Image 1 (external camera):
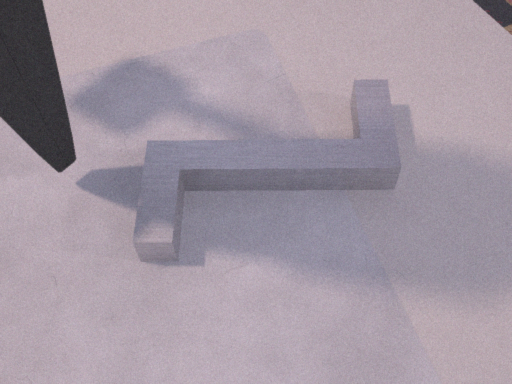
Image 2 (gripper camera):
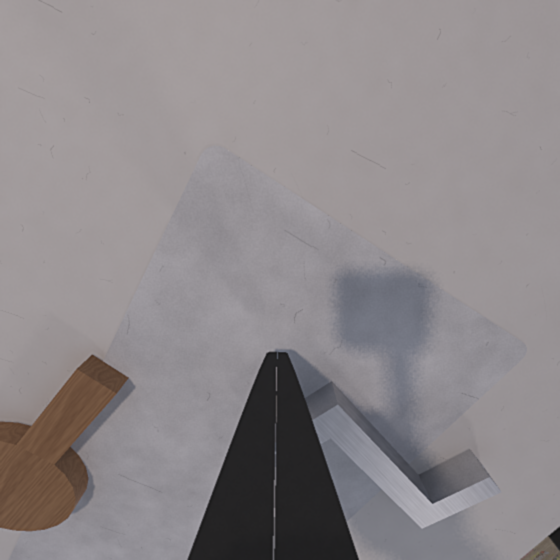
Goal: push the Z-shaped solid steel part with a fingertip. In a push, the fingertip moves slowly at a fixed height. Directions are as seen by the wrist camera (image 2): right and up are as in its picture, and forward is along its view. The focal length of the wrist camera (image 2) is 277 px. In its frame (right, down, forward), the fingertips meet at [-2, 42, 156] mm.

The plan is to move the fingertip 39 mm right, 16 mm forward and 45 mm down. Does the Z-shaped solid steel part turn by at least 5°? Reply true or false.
false

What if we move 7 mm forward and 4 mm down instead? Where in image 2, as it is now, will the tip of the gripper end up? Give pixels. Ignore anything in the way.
[277, 358]

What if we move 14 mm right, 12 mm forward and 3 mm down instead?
[300, 353]
